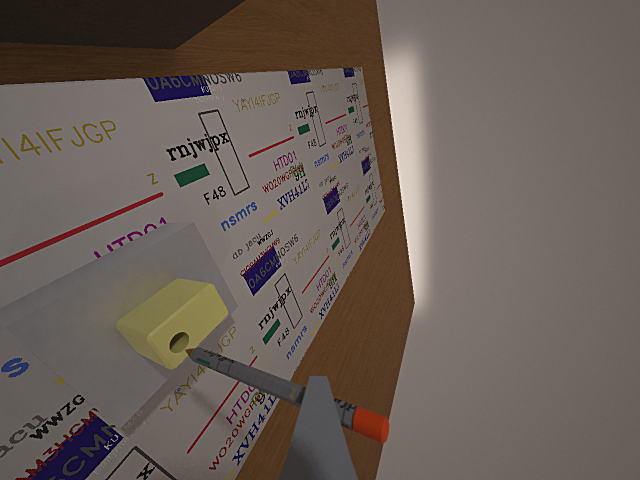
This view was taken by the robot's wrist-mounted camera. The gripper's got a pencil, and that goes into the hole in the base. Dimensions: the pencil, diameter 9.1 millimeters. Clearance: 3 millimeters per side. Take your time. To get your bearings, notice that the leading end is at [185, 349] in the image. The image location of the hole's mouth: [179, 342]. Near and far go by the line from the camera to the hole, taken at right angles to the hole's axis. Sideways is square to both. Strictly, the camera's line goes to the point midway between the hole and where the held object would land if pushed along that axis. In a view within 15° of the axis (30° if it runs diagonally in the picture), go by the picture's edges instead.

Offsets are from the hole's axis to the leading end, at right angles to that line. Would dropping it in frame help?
No

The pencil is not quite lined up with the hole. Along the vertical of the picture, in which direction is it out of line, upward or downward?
Downward

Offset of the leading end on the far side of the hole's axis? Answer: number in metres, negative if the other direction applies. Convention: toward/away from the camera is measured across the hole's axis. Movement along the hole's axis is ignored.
-0.0038
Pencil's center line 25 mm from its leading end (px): [207, 358]
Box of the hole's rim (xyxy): [169, 332, 189, 353]
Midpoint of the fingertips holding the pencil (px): [318, 397]
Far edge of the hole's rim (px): [187, 345]
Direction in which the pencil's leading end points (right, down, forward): [-0.86, 0.00, 0.51]
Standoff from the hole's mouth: 0.0158 m
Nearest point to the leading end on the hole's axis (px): [191, 347]
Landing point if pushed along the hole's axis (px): [173, 344]
